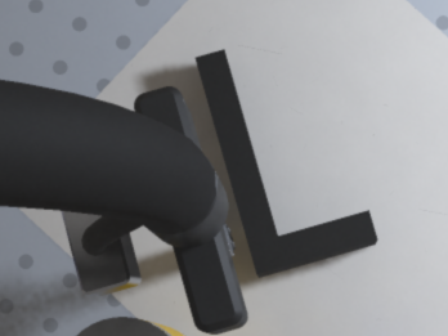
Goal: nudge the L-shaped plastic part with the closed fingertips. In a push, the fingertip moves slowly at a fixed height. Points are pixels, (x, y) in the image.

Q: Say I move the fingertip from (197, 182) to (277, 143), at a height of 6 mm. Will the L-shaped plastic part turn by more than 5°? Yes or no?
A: Yes
